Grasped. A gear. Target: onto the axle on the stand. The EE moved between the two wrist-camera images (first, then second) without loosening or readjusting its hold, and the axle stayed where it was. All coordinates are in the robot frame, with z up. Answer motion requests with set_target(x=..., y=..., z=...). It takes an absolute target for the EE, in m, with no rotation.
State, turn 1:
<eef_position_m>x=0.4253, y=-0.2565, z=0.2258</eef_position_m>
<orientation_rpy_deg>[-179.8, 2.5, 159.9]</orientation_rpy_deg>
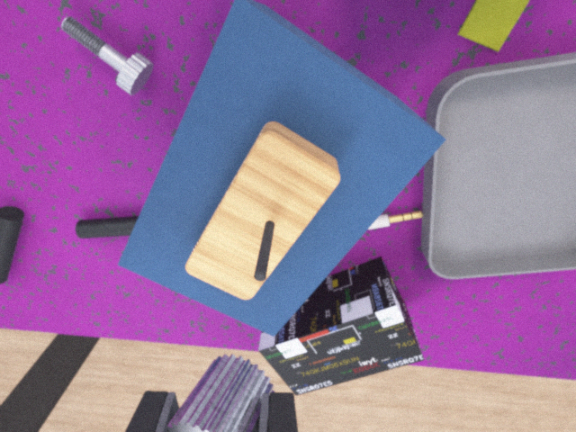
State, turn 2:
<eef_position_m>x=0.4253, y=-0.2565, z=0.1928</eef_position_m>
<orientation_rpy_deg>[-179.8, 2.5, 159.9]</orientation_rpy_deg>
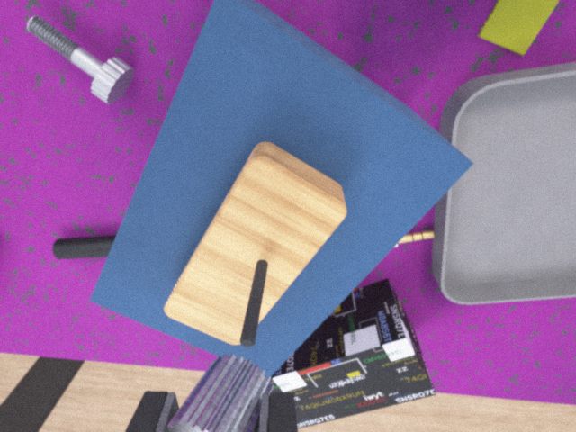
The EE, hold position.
set_target(x=0.4253, y=-0.2565, z=0.1928)
